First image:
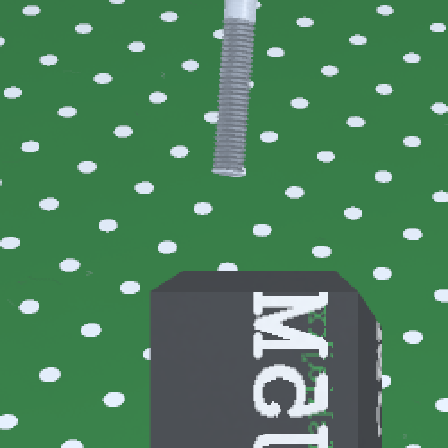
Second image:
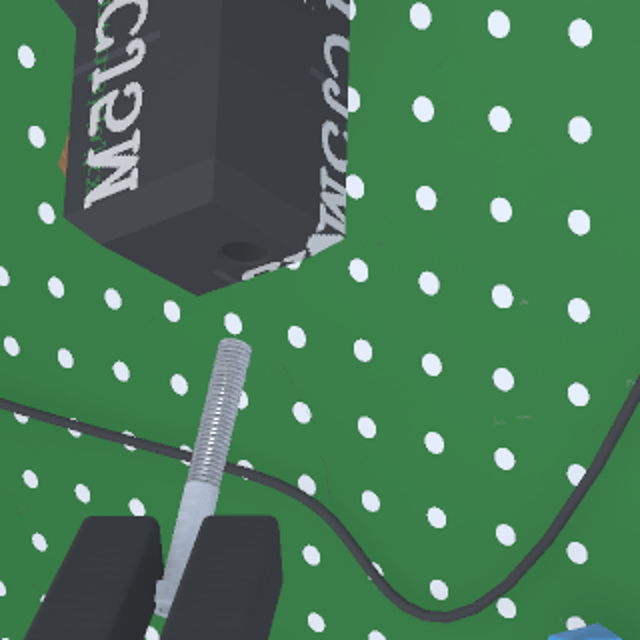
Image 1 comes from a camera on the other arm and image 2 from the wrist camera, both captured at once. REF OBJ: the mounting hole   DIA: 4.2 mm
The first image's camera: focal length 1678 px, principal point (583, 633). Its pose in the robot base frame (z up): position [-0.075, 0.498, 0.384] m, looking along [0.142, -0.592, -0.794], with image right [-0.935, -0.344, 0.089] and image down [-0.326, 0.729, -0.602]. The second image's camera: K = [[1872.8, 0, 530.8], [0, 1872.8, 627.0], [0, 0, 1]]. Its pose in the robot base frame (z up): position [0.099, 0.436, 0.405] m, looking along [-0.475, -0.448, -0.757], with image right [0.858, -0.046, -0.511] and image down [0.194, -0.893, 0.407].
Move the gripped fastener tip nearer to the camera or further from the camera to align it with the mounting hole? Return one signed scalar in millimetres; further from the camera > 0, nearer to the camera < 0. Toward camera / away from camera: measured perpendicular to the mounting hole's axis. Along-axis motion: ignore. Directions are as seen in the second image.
2.7
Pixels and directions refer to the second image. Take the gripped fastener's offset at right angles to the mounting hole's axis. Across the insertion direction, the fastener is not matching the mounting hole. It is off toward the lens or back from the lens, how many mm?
Toward the lens, 2.7 mm.
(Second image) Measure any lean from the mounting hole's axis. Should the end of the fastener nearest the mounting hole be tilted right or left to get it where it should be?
left
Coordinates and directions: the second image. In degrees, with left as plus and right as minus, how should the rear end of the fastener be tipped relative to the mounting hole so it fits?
-9.8°
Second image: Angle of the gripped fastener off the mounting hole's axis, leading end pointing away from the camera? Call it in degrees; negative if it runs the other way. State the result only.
1.5
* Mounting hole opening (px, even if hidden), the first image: (248, 290)
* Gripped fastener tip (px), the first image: (227, 174)
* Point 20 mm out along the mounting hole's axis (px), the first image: (249, 81)
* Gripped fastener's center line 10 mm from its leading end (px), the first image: (236, 64)
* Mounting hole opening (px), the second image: (244, 254)
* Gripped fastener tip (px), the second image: (235, 346)
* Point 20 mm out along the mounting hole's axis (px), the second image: (236, 458)
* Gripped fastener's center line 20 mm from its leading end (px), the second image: (186, 553)
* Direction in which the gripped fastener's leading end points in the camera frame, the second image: [0.16, -0.93, 0.33]
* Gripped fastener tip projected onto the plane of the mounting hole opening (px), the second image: (240, 239)
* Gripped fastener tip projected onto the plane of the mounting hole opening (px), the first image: (227, 285)
